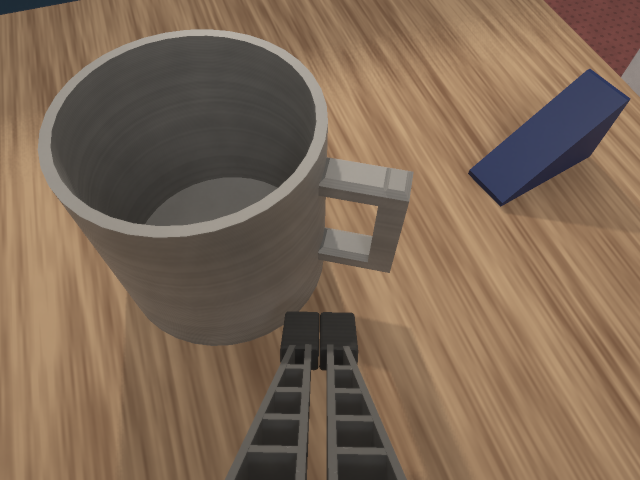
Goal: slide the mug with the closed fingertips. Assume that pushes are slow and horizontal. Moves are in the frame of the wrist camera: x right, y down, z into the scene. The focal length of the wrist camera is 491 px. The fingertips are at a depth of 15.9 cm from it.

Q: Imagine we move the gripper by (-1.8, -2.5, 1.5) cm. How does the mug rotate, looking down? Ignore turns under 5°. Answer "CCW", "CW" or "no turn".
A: no turn
